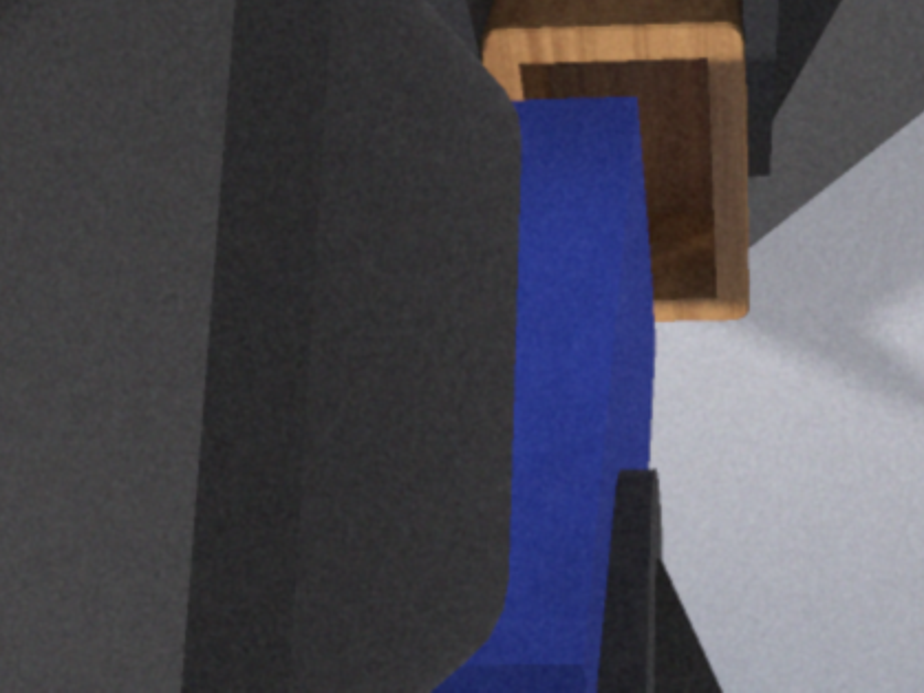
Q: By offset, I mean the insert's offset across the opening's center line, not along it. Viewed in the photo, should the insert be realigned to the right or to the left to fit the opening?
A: Right
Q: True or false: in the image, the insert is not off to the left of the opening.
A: False
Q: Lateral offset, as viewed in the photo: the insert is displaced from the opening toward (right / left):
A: Left
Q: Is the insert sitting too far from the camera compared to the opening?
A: Yes
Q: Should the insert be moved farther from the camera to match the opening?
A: No
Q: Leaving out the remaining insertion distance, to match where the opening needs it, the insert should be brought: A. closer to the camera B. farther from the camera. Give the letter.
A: A
